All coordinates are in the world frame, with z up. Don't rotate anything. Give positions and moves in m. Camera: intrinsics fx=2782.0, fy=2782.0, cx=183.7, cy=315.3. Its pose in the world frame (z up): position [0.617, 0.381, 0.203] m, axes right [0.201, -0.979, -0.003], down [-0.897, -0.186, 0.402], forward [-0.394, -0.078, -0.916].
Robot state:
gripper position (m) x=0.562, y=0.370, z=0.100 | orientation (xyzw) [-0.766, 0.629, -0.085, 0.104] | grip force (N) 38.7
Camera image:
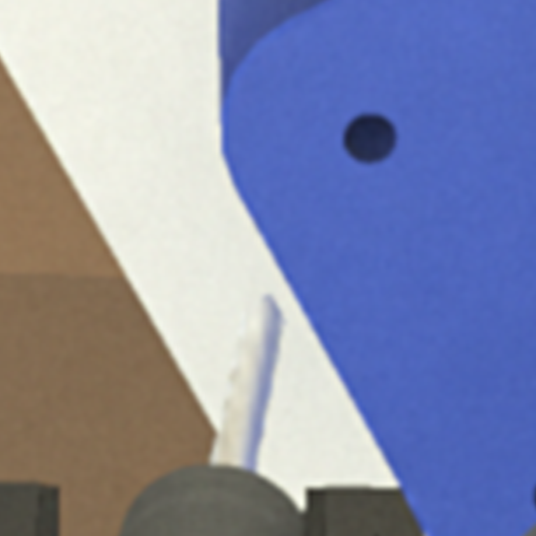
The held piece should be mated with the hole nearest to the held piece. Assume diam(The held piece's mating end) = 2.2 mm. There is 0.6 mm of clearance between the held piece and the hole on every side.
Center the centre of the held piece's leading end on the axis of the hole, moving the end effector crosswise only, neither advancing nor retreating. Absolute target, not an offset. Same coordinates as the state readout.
x=0.561, y=0.363, z=0.100
